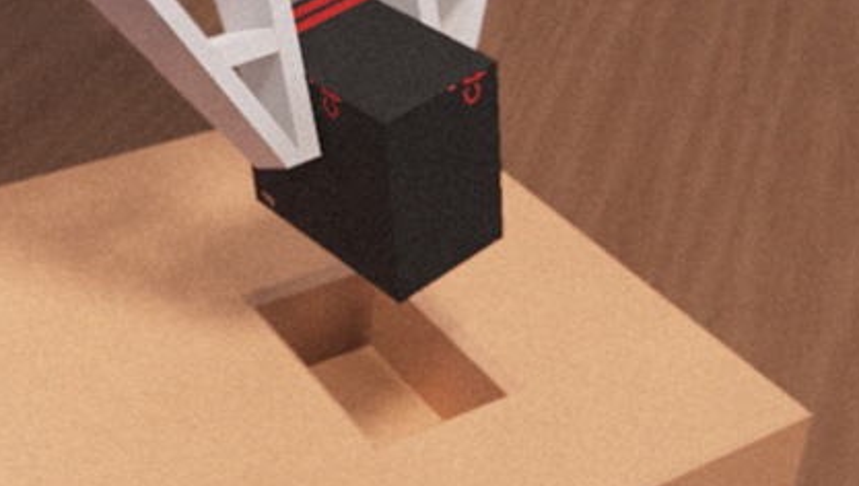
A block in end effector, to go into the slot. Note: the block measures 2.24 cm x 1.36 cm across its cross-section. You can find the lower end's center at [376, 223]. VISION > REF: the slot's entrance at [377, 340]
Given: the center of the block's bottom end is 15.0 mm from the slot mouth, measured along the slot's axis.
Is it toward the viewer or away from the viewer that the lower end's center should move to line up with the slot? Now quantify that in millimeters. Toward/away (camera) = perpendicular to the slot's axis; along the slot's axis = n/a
away, 0.4 mm

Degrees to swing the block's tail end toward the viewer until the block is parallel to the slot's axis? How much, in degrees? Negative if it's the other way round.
-4.9

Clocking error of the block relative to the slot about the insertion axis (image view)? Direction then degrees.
CCW 7.9 deg

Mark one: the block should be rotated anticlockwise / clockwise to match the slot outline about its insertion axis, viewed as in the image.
clockwise

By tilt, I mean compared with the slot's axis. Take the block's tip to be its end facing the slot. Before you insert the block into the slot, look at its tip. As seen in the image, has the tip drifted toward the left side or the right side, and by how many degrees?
The right side, 7.3 degrees

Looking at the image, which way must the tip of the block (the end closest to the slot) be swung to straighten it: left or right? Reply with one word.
left

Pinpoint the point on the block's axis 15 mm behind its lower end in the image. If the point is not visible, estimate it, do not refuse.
[365, 100]

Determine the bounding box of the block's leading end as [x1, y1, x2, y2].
[265, 154, 494, 302]

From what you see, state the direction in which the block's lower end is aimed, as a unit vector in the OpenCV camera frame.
[0.10, 0.86, 0.50]

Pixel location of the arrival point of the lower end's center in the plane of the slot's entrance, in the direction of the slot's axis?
[368, 342]
